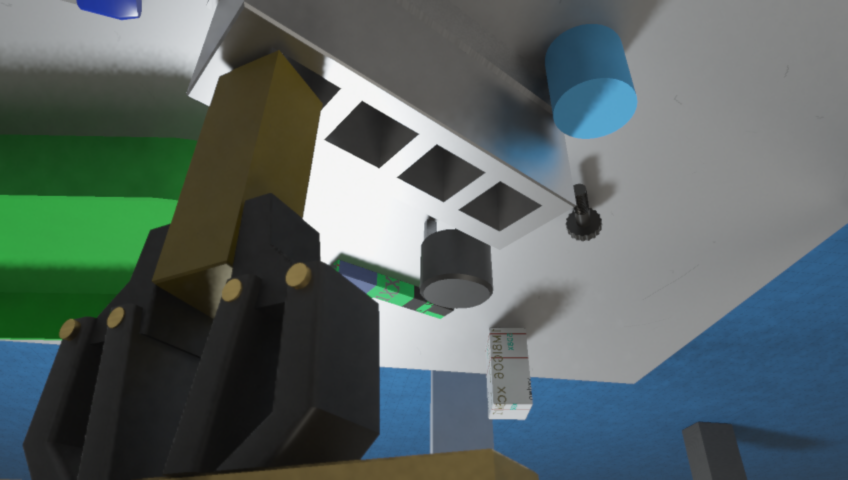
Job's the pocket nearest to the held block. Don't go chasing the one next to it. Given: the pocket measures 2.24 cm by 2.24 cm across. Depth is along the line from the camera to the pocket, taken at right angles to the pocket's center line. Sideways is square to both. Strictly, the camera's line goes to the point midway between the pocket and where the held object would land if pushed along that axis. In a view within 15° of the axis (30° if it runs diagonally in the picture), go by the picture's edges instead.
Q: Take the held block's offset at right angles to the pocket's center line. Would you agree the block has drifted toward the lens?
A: Yes
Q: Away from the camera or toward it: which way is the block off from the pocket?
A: toward
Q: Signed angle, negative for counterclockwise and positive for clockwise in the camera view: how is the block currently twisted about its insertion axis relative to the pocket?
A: 25.2°
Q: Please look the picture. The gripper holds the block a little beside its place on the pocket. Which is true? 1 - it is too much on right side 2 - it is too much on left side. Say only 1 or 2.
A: 2
